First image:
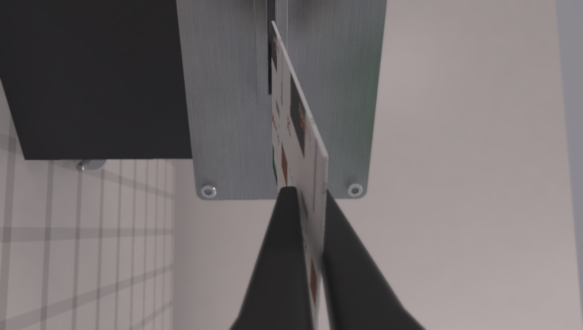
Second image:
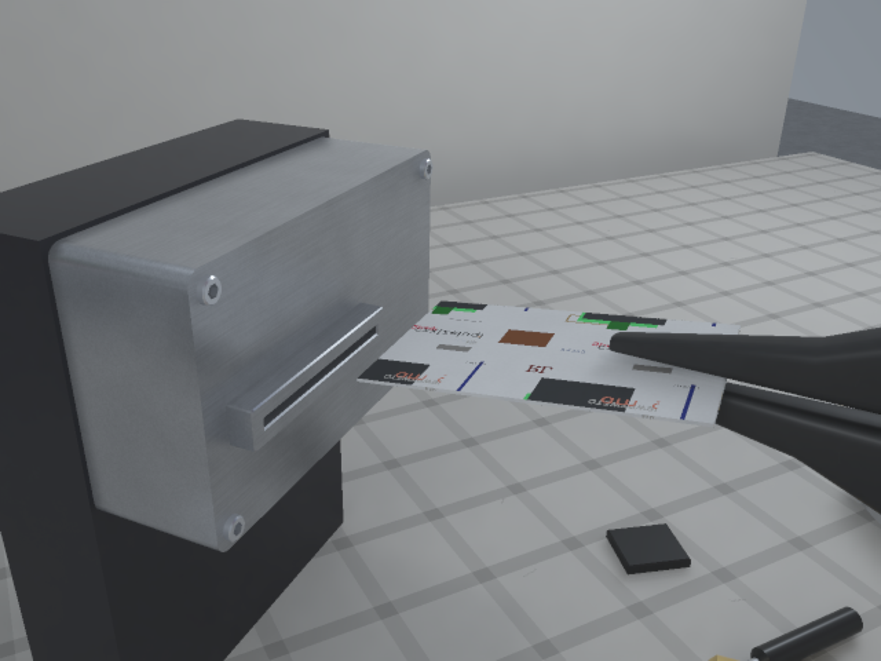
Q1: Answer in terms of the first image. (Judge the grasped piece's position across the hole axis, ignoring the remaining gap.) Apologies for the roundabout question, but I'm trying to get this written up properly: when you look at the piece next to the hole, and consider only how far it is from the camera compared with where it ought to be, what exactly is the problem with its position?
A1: It's too far from the camera
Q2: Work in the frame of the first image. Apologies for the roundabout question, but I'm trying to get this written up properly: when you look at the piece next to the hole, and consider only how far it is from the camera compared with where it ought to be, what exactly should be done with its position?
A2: Move it closer to the camera
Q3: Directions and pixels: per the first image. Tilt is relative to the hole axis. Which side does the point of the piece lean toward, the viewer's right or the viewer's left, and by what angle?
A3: The viewer's left, 6°
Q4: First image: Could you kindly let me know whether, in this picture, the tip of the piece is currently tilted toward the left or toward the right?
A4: The tip is tilted toward the left.
